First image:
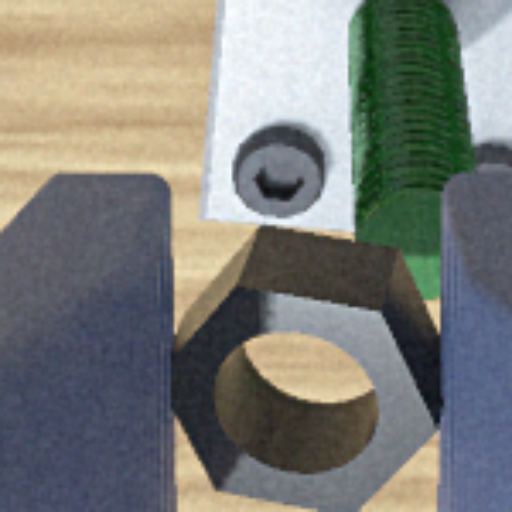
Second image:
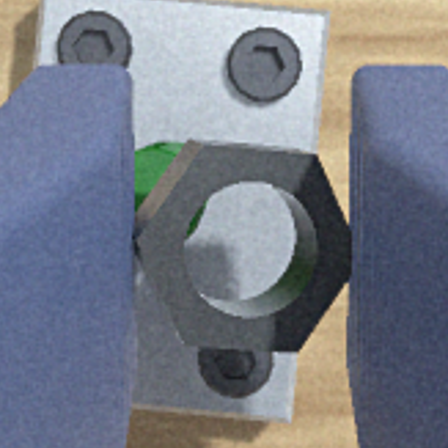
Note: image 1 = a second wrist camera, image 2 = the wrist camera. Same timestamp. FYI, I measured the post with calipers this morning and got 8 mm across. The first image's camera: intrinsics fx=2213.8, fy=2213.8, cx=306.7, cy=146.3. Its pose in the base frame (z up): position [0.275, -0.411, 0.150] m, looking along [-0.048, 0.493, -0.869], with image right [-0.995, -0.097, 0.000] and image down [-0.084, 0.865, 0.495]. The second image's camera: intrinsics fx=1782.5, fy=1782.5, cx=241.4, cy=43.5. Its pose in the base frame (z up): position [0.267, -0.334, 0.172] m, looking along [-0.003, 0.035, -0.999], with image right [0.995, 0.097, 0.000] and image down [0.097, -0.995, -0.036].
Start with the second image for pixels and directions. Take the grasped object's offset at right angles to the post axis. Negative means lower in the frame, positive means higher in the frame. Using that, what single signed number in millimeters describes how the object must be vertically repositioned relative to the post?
+1.9 mm
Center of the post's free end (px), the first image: (420, 249)
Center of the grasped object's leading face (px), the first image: (318, 335)
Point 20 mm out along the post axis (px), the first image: (437, 458)
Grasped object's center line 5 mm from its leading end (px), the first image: (301, 385)
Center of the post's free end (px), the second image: (151, 200)
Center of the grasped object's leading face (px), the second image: (232, 237)
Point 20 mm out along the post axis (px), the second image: (135, 216)
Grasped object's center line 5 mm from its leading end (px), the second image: (246, 246)
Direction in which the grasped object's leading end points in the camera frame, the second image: [-0.18, -0.01, 0.98]
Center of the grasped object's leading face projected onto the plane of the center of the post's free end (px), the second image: (233, 225)
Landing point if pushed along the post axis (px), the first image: (317, 221)
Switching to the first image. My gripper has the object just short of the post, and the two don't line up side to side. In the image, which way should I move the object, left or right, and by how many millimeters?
Right, 6.0 mm
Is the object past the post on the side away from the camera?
No
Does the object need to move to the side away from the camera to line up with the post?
Yes
